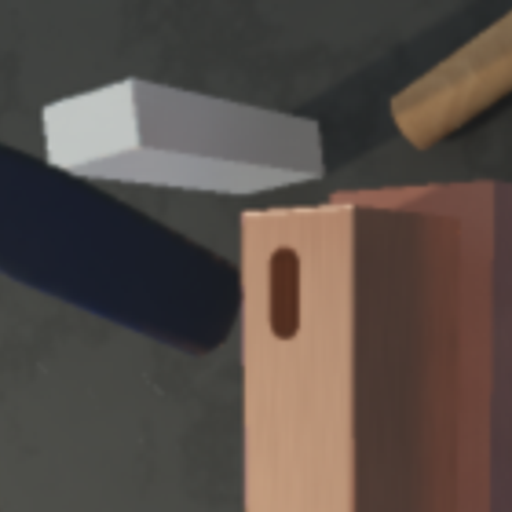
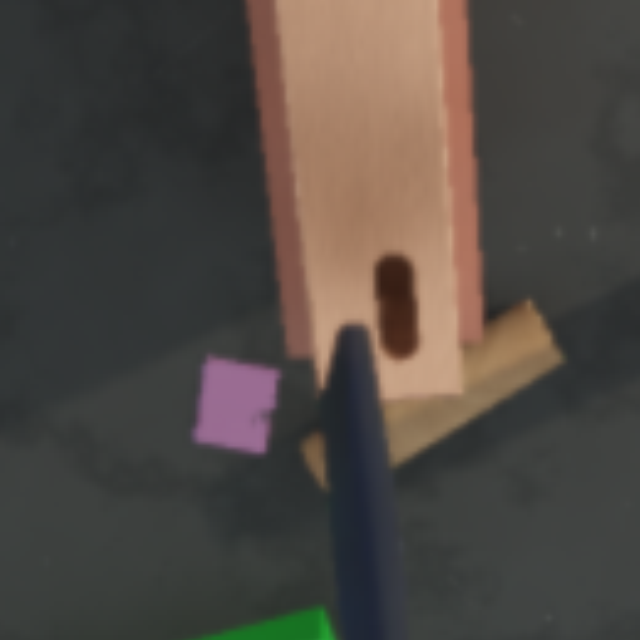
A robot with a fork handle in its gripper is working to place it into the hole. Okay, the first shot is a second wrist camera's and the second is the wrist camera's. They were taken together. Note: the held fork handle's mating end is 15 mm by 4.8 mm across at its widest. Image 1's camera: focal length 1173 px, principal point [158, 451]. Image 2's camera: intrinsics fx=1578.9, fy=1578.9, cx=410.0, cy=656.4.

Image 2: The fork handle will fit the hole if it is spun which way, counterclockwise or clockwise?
counterclockwise
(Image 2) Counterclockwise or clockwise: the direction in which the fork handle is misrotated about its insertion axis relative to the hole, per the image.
clockwise
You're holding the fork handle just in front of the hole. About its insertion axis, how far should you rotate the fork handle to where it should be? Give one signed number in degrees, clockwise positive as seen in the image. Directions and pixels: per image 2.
-17°
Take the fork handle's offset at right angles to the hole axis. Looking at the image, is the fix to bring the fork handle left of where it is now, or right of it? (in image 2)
The fix is to bring it right.
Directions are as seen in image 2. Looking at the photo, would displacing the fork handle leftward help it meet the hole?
No
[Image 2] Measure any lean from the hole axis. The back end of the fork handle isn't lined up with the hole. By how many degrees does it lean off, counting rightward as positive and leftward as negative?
+3°
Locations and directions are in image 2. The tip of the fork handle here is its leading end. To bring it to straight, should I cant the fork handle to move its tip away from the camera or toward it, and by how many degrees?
Tip away from the camera, 17°
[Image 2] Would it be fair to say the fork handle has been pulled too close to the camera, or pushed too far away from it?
pulled
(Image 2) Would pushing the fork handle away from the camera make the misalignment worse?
No
